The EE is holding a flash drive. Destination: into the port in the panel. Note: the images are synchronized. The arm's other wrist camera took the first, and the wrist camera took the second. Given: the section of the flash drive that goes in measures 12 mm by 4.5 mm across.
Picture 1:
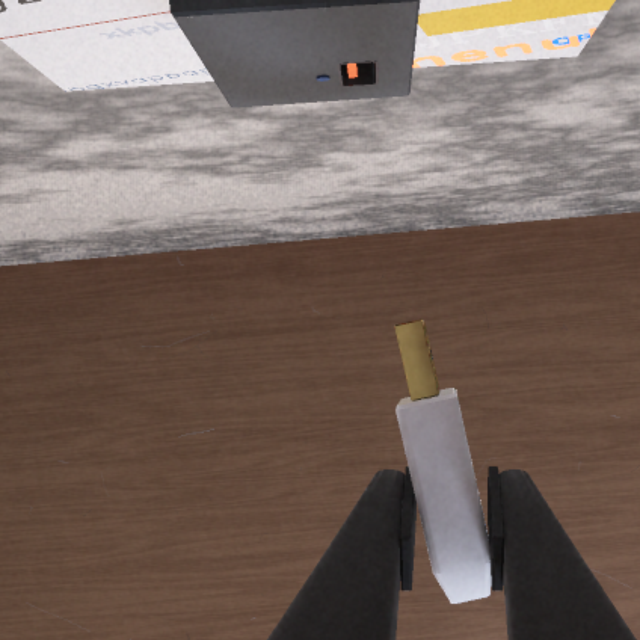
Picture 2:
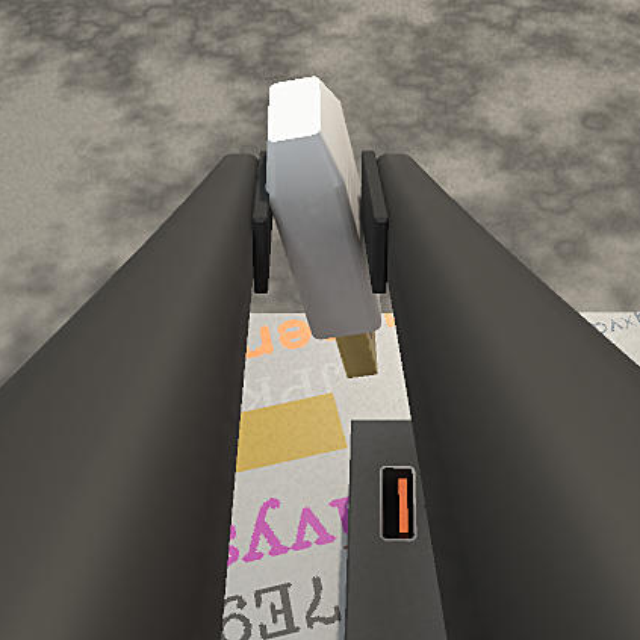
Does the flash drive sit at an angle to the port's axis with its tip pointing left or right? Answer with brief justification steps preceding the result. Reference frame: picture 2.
Tip at (360, 344)
30 mm back along its center line: (318, 195)
If it were straight, that would be at (350, 194)
The difference has a component of 31.3 px left
At about 7.74 px/mm, that's 31.3 / 7.74 = 4.0 mm
Its rear end leans asin(4.0 / 30) = 8° that way, so its tip points right
Final answer: right

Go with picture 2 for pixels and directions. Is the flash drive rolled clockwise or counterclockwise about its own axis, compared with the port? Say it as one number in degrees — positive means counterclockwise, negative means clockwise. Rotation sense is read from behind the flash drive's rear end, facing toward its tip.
4

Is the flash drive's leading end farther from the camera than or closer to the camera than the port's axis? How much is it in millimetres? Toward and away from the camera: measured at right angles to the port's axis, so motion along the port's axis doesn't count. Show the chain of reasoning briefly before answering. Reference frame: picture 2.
Picture 2: tip at (360, 344), port at (397, 502)
Picture 1: tip at (409, 322), port at (358, 74)
Let g be the gap along the axis, d the offset away from picture 2's camera, and s the offset to the right in picture 2
s ≈ -4.4 mm
In picture 2 it looks 21.6 mm out along the axis: 0.51 g + 0.86 d + 0.02 s = 21.6
In picture 1 it looks 37.1 mm out along the axis: 0.97 g + 0.25 d + 0.01 s = 37.1
Solving: g = 37.5 mm, d = 3.0 mm
Final answer: 3.0 mm farther

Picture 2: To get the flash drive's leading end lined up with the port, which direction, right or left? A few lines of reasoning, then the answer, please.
Tip at (360, 344), port at (397, 502)
Gap along the axis ≈ 37.6 mm
Pushed straight in, it lands at (370, 486)
Its miss has a component of 26.0 px left
Scale that way ≈ 5.95 px/mm
Offset = 26.0 / 5.95 = 4.4 mm
Final answer: right
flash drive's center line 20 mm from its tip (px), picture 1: (437, 444)
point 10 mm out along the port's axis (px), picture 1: (364, 142)
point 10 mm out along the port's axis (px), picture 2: (396, 468)
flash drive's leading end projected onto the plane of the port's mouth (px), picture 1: (388, 77)
